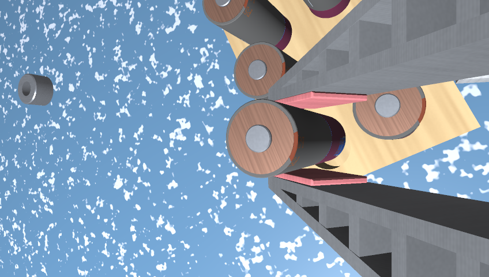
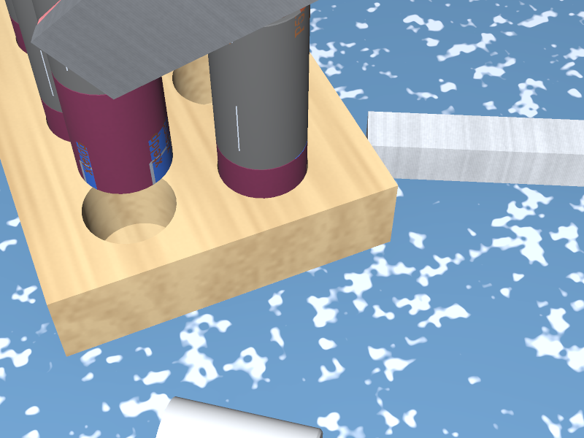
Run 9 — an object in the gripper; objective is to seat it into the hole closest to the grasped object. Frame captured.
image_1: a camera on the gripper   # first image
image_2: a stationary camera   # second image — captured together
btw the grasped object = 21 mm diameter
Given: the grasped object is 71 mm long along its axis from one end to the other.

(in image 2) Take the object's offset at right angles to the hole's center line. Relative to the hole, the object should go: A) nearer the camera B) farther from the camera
A
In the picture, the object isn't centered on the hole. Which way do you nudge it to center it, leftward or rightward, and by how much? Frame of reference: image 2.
Leftward, 1 mm
